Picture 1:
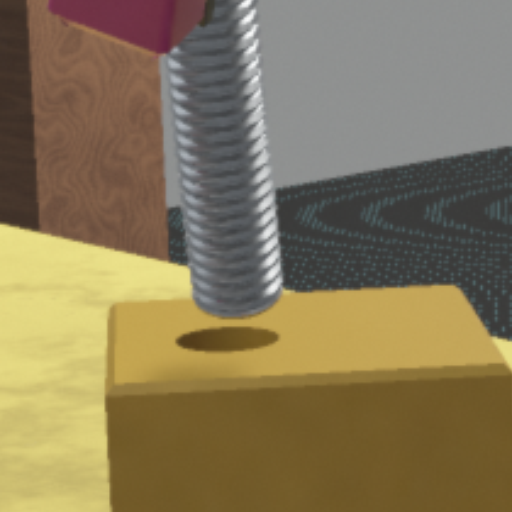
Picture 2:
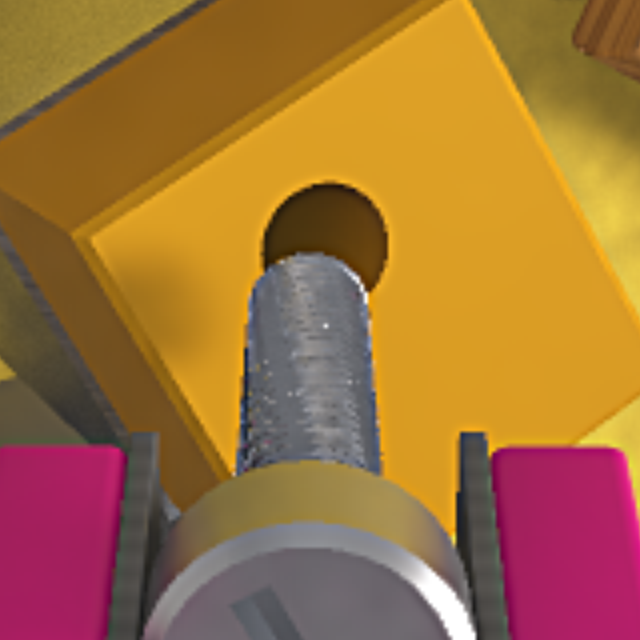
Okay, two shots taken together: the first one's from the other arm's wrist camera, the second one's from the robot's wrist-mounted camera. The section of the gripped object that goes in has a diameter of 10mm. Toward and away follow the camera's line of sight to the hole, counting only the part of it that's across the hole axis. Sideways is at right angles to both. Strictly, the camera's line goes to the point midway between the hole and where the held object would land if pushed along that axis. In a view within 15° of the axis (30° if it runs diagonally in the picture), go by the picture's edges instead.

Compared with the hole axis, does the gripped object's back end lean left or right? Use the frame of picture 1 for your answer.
left
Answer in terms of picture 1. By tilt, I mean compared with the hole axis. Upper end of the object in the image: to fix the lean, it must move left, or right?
right
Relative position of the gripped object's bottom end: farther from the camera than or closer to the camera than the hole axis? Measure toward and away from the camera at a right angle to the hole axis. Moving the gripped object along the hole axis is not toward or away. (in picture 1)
closer
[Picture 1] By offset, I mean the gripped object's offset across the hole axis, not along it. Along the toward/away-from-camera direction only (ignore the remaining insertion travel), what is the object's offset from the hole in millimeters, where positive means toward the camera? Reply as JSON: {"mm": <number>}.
{"mm": 5}
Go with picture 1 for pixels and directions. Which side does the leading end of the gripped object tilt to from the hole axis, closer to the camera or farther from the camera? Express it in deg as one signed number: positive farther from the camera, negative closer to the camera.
+22
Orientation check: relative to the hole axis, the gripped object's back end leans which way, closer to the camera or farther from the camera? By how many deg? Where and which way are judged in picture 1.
closer, 22 degrees
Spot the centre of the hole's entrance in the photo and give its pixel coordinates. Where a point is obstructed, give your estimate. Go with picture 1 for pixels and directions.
[227, 339]
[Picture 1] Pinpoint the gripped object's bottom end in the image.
[237, 295]
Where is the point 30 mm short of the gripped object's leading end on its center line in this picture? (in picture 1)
[212, 47]
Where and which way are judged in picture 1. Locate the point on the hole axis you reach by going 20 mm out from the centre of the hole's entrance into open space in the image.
[219, 157]
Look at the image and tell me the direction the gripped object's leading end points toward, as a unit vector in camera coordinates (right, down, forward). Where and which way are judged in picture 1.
[0.08, 0.86, 0.51]
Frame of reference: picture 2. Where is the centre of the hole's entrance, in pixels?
[325, 249]
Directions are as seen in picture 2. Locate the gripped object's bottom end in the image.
[308, 308]
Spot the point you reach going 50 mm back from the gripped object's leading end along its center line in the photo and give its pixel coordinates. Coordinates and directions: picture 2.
[308, 591]
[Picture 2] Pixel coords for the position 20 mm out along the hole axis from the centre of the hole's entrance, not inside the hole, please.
[420, 295]
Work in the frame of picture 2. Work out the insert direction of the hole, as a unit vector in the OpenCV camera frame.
[-0.35, -0.09, 0.93]
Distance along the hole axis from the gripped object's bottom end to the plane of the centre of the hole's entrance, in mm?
6 mm
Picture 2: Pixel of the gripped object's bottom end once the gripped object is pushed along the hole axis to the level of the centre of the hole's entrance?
[283, 294]
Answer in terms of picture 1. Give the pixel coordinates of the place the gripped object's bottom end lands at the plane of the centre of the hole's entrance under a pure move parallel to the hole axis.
[240, 349]
